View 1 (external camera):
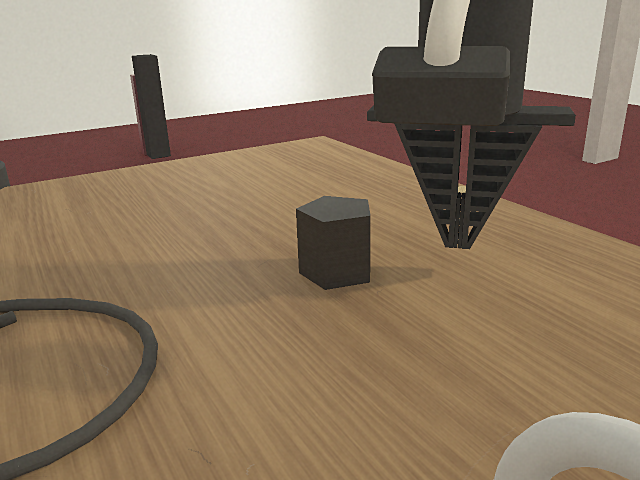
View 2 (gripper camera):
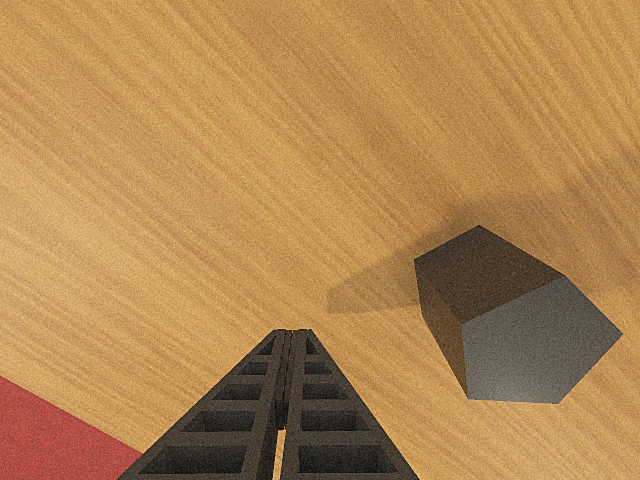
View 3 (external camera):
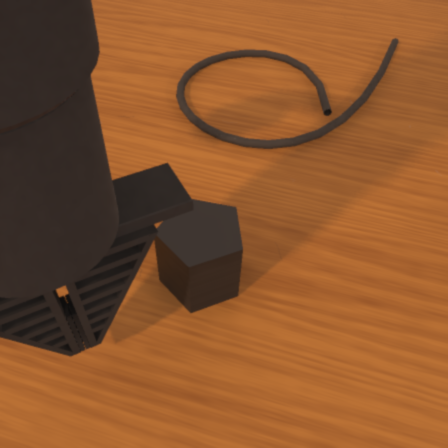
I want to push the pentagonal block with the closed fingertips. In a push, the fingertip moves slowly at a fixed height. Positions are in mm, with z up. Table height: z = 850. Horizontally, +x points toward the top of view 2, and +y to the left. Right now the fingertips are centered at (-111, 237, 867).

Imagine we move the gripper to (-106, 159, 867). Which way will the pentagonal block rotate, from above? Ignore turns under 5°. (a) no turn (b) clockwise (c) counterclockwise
c

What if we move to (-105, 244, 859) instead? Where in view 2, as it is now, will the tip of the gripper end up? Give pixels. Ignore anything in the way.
(277, 315)

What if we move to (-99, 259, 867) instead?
(231, 314)

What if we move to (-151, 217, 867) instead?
(343, 417)

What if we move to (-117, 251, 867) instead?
(257, 354)

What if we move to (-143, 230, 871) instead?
(312, 413)

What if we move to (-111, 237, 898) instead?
(283, 416)

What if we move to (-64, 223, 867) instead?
(332, 223)
